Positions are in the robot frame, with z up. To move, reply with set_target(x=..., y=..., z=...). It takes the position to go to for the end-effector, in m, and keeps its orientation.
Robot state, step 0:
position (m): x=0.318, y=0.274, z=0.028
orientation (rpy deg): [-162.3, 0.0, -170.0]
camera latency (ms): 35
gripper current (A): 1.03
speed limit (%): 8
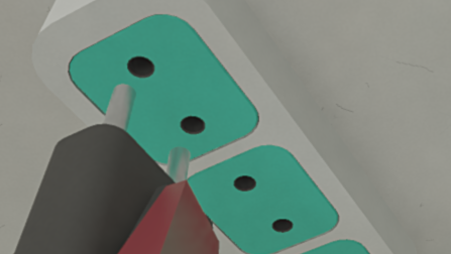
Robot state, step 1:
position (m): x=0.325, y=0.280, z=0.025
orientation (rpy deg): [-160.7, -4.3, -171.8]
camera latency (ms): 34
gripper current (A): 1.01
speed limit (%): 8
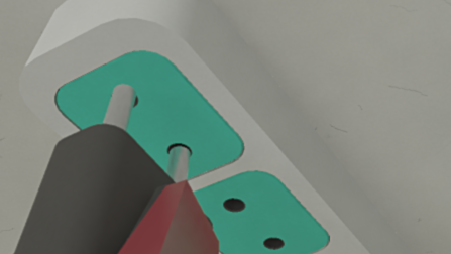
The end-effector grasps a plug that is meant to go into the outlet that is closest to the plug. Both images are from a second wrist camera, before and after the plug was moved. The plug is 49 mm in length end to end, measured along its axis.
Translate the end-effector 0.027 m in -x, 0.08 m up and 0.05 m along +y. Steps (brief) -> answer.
Now at x=0.325, y=0.280, z=0.025
Move by x=-0.027, y=0.050, z=0.080
x: 0.325 - 0.027 = 0.298
y: 0.280 + 0.050 = 0.330
z: 0.025 + 0.080 = 0.105
Answer: set_target(x=0.298, y=0.330, z=0.105)
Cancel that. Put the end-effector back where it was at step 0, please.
set_target(x=0.318, y=0.274, z=0.028)
